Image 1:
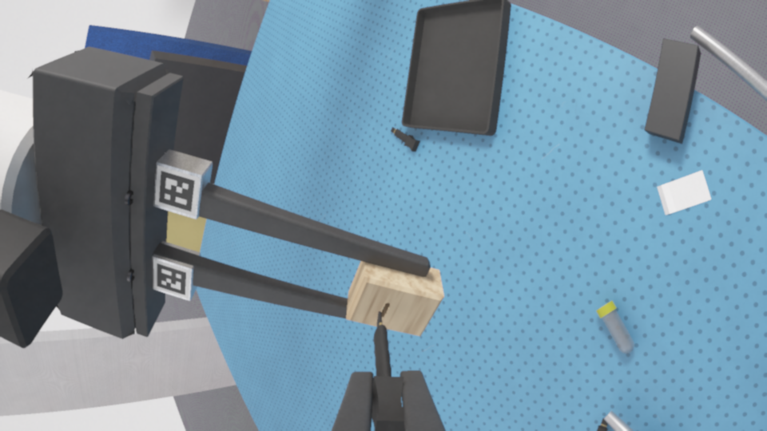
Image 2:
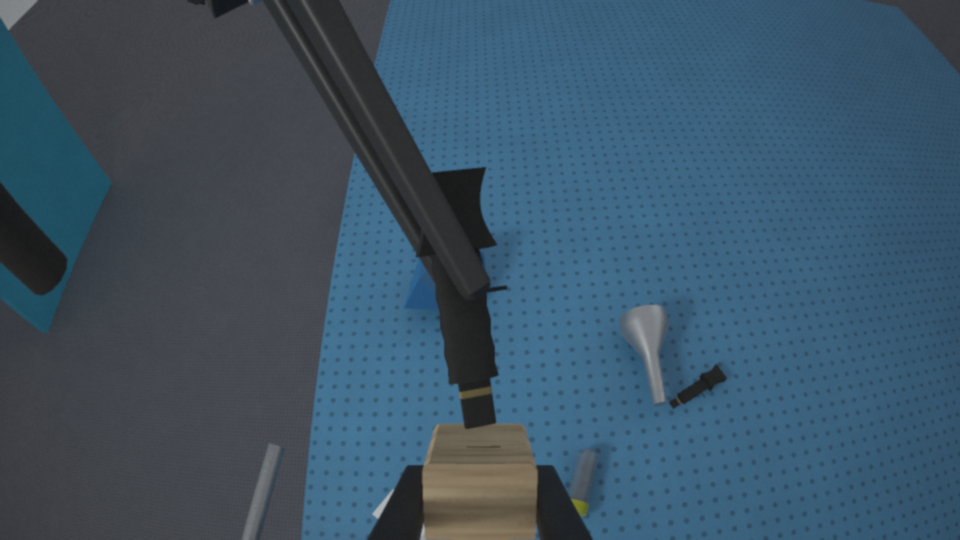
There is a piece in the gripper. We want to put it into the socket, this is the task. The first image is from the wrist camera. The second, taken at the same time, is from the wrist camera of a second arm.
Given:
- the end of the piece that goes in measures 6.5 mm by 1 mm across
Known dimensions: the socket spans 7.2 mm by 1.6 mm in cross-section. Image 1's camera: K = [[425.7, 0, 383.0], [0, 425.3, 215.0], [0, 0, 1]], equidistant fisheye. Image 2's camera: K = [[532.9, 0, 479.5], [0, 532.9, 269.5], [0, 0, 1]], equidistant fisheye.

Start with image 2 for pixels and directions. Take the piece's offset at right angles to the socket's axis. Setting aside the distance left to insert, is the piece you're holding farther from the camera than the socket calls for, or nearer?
Nearer
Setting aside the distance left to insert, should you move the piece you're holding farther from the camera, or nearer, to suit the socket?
Farther
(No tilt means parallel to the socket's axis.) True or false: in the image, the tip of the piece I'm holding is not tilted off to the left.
True
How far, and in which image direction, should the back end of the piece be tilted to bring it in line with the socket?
8° to the right
